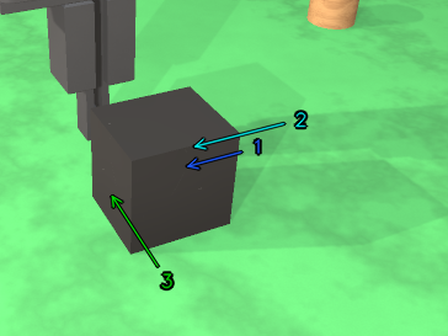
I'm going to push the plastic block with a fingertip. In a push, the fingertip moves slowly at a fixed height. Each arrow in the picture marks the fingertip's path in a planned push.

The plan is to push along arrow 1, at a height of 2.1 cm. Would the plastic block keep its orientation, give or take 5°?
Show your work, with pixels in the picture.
The push goes from (241, 152) to (188, 166).
In the picture, it goes mostly left.
The center of mass is at (161, 167). Projected to the push's height, it's at (161, 172).
The push's line passes through the center of mass.
Pushing left, through the center of mass, slides it with almost no turn.
Answer: Yes.
